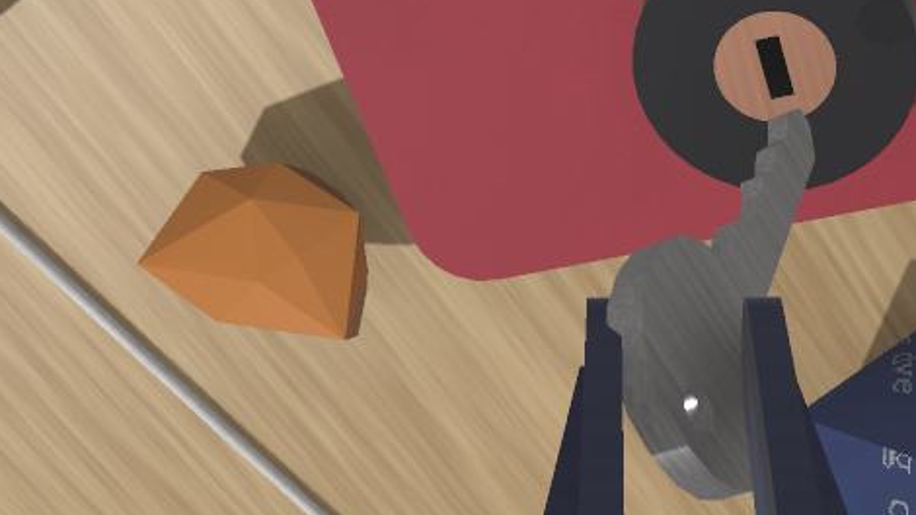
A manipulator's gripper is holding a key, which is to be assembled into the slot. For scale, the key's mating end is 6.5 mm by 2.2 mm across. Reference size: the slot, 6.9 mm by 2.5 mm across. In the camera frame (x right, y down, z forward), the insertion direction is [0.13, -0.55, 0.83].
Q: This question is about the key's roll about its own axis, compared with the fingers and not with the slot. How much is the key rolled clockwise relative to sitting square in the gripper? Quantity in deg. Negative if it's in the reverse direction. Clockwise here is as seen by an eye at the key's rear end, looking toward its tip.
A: -33
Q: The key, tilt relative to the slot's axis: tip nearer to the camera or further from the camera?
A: Nearer
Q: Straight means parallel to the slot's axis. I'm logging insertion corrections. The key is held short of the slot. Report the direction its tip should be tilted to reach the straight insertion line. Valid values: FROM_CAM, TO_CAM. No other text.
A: FROM_CAM
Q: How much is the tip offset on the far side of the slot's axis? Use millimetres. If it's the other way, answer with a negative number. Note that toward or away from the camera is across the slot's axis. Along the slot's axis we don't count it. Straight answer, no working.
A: 0
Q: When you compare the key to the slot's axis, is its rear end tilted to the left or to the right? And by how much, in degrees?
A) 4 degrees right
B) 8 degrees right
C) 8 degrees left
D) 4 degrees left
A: C
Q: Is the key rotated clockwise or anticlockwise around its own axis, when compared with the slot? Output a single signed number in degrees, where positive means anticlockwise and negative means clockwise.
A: 15
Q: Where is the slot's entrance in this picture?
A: [774, 67]
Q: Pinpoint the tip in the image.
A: [795, 119]
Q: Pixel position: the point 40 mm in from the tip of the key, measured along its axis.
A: [698, 371]
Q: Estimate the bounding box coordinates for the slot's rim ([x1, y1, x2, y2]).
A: [754, 35, 794, 99]
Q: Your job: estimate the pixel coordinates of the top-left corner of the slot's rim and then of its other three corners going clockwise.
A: [754, 40], [778, 35], [794, 94], [771, 99]
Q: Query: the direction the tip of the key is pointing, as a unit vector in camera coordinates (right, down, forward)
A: [0.27, -0.57, 0.78]
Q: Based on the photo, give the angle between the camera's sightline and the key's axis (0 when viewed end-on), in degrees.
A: 32 degrees
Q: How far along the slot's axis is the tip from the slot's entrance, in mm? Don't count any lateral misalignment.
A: 12 mm
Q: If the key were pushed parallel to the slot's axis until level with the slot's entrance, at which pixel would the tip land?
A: [800, 66]
